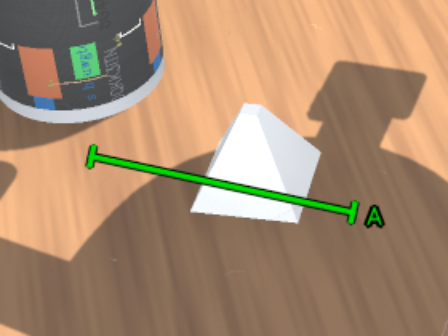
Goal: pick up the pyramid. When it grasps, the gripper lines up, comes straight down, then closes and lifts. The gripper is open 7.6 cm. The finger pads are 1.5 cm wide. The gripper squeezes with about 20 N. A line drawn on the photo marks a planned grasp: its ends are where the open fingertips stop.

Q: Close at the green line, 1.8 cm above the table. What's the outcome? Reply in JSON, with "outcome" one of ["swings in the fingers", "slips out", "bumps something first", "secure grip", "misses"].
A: {"outcome": "misses"}
